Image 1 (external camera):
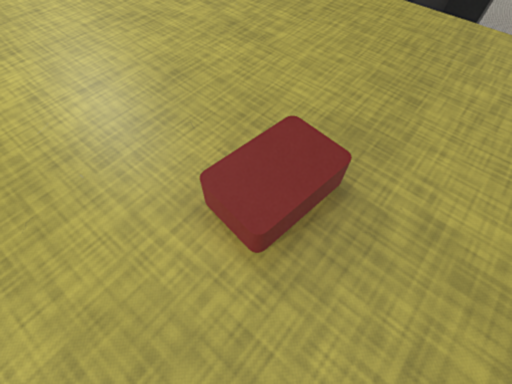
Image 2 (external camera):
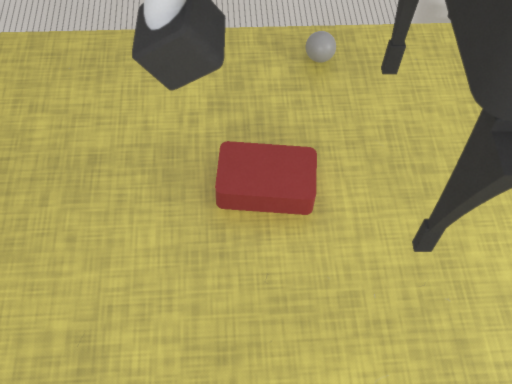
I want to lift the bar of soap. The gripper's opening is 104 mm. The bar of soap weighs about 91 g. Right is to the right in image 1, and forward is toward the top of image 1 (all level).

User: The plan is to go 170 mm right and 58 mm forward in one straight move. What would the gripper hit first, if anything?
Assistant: Nothing
